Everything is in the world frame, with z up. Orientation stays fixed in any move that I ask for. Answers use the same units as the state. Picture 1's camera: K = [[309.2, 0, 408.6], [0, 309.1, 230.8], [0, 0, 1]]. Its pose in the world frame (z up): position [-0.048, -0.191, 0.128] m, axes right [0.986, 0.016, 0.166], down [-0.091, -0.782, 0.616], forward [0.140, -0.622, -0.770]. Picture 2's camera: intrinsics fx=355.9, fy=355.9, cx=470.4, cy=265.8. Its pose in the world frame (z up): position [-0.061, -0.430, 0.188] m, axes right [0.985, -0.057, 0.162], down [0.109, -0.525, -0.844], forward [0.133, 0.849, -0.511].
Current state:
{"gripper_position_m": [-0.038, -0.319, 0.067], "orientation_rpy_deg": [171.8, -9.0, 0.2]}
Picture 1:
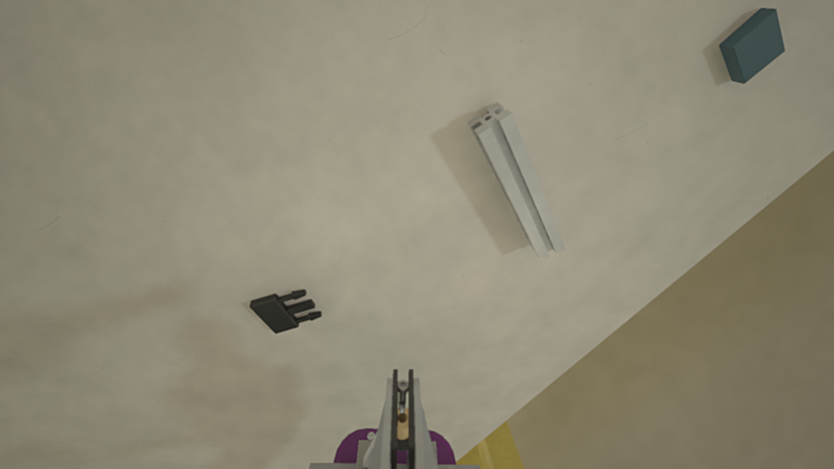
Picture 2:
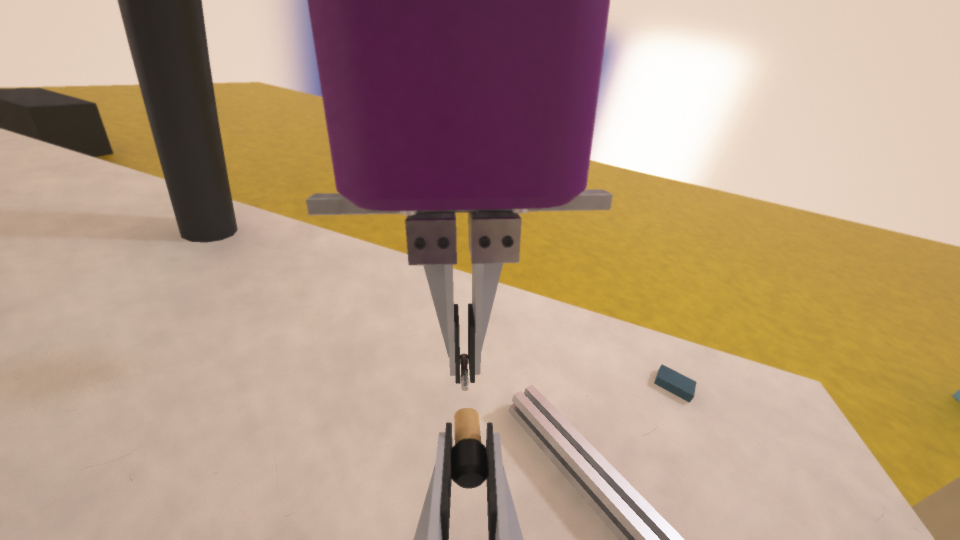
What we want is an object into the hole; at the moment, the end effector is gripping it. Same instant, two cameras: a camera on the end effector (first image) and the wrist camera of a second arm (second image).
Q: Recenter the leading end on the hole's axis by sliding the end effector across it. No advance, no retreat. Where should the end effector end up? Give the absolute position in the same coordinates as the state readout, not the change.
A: [-0.038, -0.319, 0.066]
